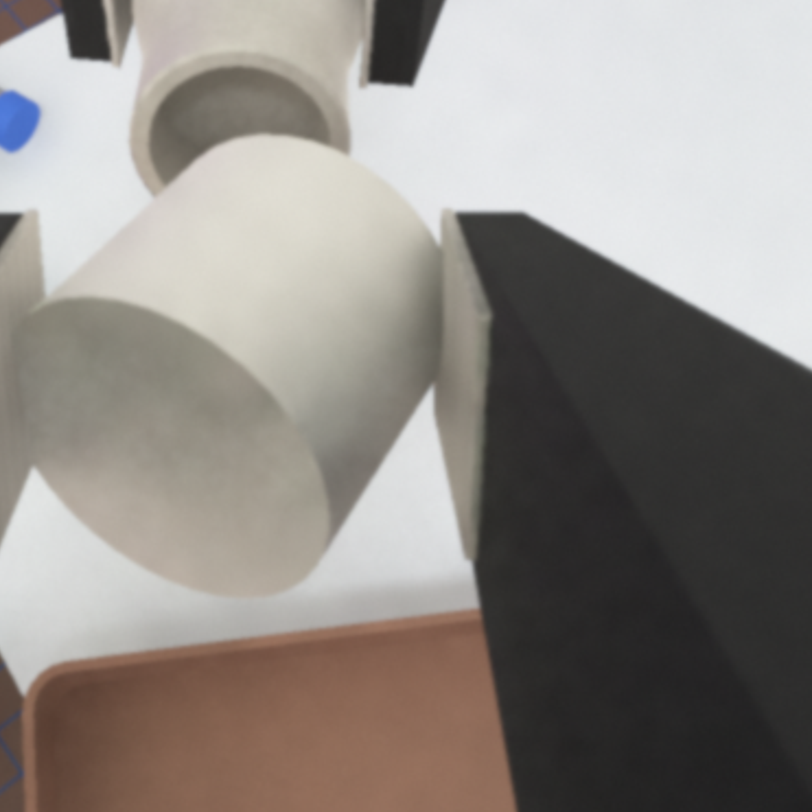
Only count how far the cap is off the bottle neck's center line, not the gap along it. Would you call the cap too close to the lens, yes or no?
No
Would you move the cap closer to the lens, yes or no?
Yes
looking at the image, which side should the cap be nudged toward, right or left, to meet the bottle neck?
left
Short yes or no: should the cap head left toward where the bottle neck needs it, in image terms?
Yes
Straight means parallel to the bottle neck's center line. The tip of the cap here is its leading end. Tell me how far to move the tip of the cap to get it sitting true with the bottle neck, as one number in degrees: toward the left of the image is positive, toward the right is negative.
27.1°
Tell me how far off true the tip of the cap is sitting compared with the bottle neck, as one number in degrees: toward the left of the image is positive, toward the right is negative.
-27.1°
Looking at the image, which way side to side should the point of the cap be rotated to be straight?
Left
